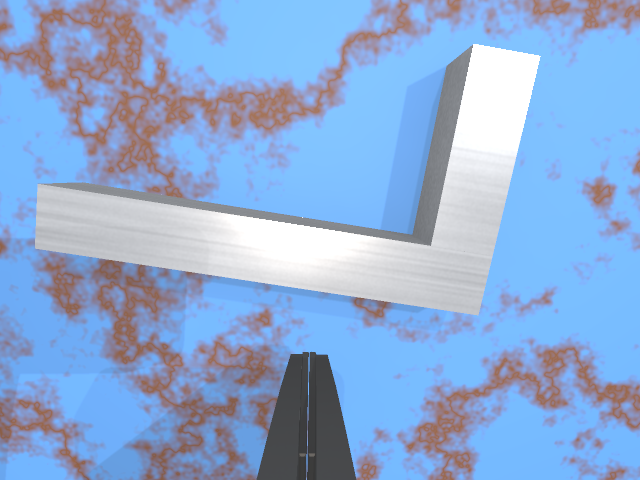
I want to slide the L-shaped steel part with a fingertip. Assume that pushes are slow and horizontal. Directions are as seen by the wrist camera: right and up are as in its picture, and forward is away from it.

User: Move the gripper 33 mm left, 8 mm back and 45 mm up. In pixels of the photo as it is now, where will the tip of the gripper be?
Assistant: (171, 196)

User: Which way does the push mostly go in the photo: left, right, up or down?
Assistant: up

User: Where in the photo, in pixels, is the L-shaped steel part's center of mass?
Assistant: (328, 219)

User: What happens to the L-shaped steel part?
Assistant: It slides, and turns clockwise by about 20° (seen from above).
